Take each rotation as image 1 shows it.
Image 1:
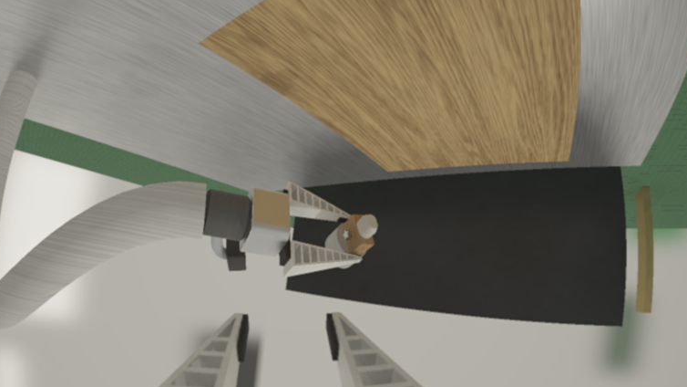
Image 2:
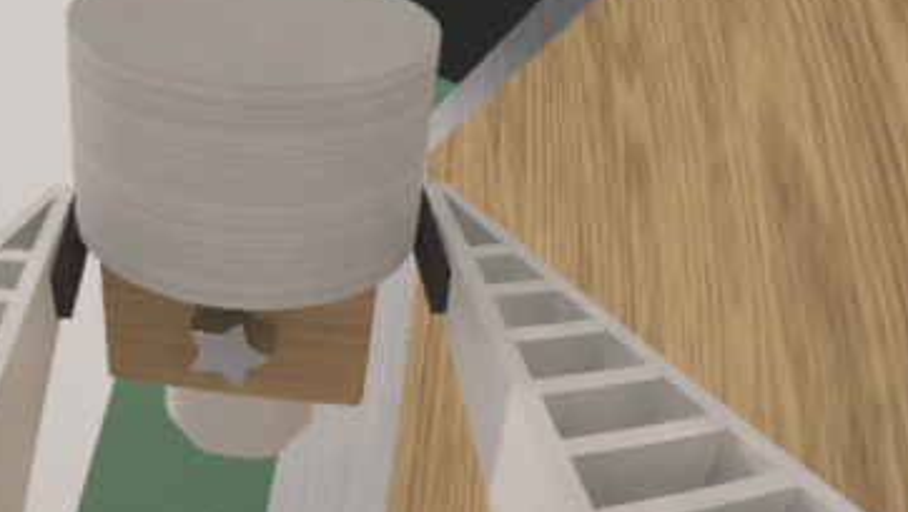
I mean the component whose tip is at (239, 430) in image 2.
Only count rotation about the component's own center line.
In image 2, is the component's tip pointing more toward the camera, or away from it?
away

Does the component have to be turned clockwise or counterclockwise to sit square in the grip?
clockwise
